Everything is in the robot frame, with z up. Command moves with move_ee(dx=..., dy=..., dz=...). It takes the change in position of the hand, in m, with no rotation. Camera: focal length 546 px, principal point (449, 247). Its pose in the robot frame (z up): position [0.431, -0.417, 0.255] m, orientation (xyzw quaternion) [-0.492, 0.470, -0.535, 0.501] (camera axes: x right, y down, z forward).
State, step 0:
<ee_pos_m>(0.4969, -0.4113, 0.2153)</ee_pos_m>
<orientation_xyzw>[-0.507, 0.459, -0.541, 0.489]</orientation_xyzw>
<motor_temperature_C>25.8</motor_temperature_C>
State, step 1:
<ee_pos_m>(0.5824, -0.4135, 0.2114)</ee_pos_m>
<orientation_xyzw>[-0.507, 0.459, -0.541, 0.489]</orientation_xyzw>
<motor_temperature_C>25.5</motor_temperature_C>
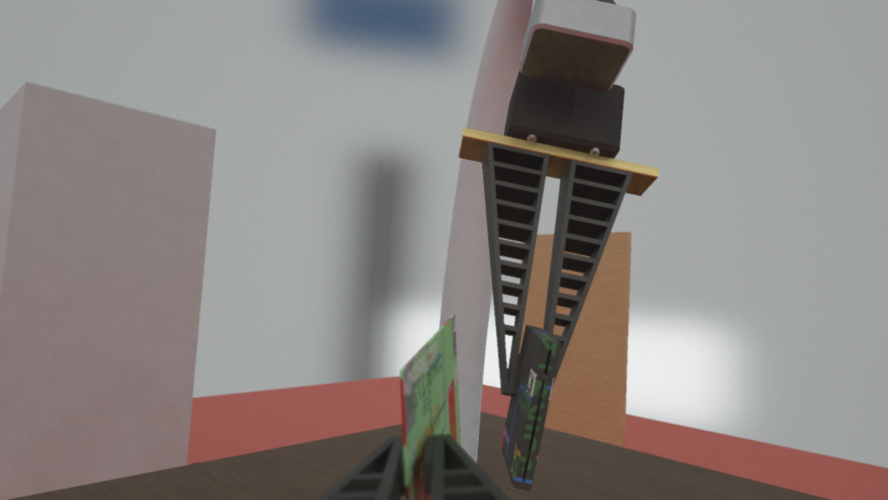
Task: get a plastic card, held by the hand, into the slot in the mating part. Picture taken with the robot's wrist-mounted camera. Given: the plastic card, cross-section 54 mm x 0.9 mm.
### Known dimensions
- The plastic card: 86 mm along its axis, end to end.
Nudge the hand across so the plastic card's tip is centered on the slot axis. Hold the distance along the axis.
move_ee(dx=0.0008, dy=-0.0332, dz=-0.0132)
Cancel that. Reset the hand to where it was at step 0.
move_ee(dx=-0.0855, dy=0.0022, dz=0.0039)
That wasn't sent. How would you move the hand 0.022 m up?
move_ee(dx=0.0000, dy=0.0000, dz=0.0220)
